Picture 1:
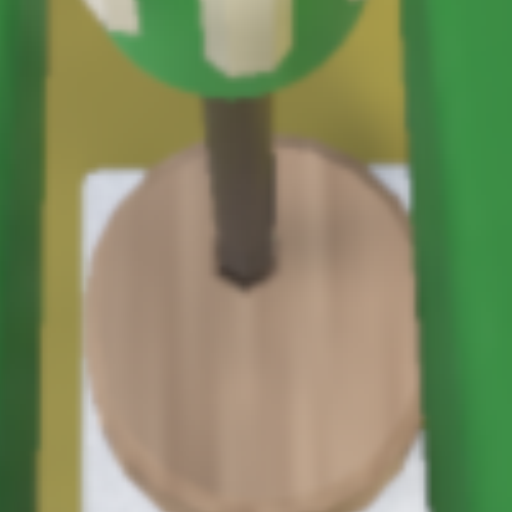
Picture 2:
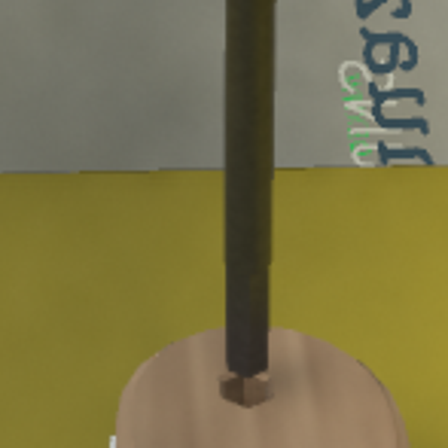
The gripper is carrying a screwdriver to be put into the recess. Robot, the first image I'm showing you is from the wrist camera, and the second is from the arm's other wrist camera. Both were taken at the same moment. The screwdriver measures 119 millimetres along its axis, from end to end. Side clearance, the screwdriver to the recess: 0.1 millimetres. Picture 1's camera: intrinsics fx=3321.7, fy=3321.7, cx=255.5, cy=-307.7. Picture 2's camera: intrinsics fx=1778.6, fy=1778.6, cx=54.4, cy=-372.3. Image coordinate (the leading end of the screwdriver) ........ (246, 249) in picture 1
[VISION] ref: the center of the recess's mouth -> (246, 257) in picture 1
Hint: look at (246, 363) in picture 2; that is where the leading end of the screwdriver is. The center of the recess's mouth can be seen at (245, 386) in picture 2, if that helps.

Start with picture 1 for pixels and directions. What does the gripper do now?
It's lined up and straight, so guide it straight in.
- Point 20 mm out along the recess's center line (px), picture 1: (245, 183)
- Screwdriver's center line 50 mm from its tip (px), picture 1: (235, 63)
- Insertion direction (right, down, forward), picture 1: [0.00, 0.37, 0.93]
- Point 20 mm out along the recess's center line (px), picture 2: (249, 168)
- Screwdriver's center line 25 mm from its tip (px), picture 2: (249, 91)
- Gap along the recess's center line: 0.002 m
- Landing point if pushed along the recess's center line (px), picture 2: (246, 386)
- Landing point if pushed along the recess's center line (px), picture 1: (246, 257)
